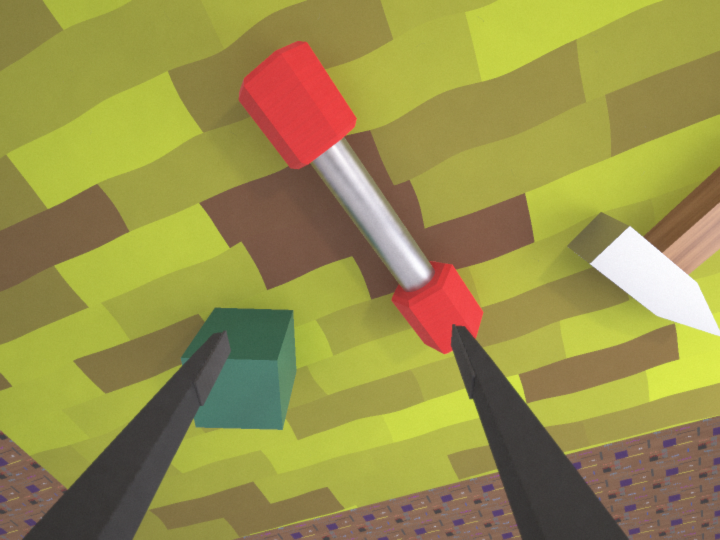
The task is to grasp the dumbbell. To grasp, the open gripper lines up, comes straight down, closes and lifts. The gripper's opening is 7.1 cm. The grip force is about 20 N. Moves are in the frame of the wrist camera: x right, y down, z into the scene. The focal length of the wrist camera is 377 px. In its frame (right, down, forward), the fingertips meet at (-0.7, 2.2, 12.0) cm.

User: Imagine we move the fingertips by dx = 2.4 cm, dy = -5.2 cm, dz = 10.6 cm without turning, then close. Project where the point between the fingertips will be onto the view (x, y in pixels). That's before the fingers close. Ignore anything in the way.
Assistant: (389, 219)

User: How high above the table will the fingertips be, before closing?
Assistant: 2.2 cm

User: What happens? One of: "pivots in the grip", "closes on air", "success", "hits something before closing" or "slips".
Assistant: slips
